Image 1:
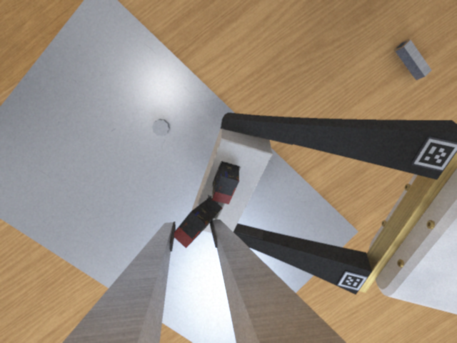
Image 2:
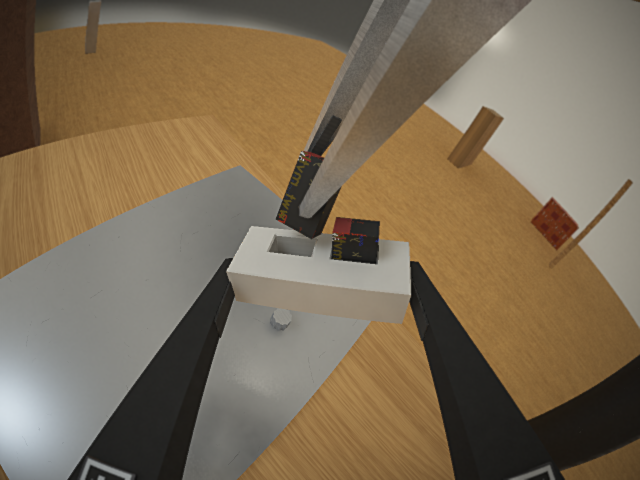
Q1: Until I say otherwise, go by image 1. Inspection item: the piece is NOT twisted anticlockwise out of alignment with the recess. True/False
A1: True
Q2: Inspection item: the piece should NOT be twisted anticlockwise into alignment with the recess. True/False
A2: False
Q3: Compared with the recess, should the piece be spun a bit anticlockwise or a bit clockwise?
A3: anticlockwise
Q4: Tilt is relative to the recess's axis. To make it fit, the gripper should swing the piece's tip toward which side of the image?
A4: Left
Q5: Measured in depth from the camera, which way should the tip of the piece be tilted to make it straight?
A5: Toward the camera
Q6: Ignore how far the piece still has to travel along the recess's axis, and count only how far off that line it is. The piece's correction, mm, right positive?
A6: 2.9 mm
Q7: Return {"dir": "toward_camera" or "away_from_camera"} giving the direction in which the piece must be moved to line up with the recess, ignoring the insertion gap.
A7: {"dir": "away_from_camera"}
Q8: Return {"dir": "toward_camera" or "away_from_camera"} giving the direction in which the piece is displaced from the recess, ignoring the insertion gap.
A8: {"dir": "toward_camera"}
